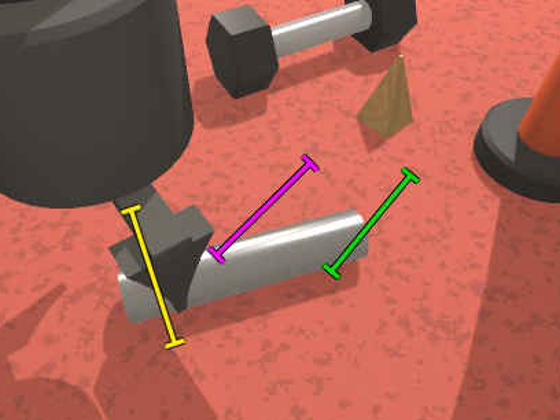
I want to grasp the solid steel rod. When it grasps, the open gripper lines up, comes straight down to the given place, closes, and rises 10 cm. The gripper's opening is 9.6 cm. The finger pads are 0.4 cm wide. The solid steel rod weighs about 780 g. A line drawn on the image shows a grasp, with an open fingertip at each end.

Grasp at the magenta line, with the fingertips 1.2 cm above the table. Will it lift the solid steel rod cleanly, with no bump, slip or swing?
No
